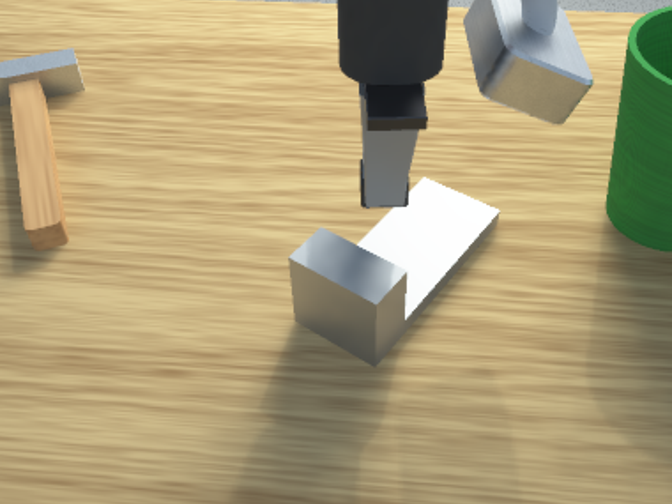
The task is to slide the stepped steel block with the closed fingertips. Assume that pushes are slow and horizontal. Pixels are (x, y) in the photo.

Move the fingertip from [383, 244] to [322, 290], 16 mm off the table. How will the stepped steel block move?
It slides, and turns counterclockwise by about 5° (seen from above).

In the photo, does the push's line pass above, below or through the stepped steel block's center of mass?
Above it

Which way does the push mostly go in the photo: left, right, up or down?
left
